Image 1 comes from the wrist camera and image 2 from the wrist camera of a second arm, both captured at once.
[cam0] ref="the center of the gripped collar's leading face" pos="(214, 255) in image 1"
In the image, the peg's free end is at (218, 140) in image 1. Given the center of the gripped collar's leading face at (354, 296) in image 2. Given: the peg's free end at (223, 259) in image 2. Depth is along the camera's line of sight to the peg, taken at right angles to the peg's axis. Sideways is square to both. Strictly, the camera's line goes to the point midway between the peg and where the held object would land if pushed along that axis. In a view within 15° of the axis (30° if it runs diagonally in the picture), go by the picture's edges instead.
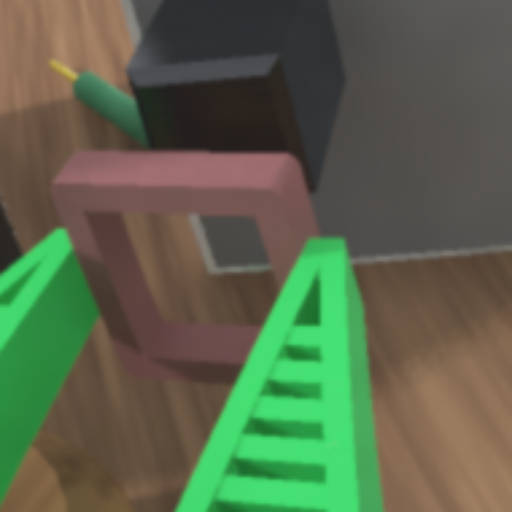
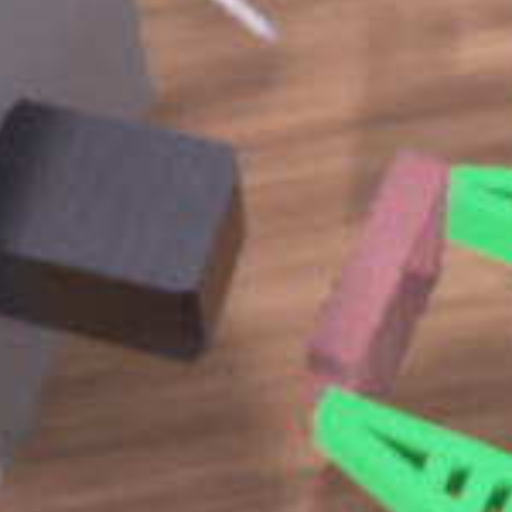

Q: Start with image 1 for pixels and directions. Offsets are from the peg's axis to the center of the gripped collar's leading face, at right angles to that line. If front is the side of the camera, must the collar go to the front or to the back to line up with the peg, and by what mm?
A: To the front, 3 mm.
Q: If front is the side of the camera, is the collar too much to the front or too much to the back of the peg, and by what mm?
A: Too much to the back, 3 mm.
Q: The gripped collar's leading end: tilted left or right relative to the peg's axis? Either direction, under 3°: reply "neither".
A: Right
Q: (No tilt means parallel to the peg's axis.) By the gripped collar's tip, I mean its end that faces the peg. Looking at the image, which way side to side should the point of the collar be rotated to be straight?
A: Left
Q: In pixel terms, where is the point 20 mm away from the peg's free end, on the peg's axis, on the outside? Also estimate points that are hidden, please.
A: (175, 257)
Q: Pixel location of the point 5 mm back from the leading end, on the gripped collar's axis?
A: (197, 286)
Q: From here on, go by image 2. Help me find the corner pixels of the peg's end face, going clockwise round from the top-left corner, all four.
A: (239, 164), (247, 234), (208, 351), (196, 288)
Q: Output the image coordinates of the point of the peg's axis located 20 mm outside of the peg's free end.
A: (402, 302)
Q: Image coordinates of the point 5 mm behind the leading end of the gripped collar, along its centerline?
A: (396, 312)
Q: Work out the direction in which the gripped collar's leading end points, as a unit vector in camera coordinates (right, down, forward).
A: [-0.92, -0.36, 0.18]
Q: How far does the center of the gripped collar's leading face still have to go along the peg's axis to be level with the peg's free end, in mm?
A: 14 mm
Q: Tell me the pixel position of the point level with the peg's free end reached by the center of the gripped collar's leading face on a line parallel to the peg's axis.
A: (230, 266)
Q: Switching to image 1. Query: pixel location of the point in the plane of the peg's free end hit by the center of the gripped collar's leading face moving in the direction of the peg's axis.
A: (241, 172)
